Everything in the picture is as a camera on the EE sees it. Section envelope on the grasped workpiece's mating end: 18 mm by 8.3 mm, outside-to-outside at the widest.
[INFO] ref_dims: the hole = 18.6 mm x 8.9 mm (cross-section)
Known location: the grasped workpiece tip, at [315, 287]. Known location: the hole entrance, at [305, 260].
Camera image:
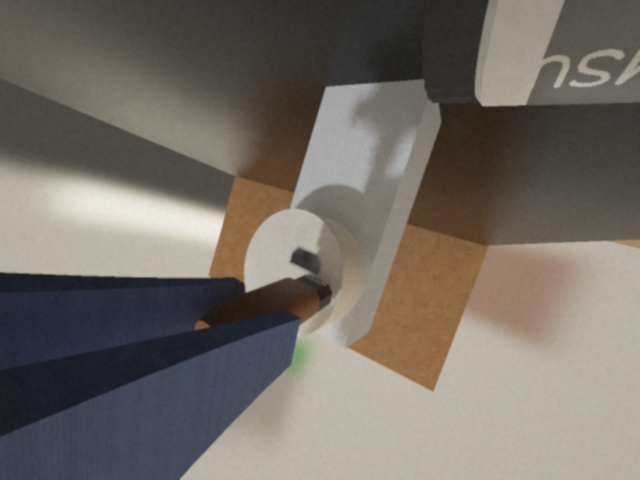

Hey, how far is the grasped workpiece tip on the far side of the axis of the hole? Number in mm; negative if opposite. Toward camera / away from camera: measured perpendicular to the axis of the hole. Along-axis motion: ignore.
-8
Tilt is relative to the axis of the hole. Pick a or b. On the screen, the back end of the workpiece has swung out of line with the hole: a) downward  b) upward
a
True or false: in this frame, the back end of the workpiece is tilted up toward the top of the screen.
False
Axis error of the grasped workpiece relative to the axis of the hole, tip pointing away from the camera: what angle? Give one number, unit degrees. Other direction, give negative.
0
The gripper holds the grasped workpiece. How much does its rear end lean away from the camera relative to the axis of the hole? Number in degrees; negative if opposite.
0
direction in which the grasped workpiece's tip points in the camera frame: [0.49, -0.10, 0.87]
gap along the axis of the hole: 3 mm
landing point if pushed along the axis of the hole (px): [319, 286]
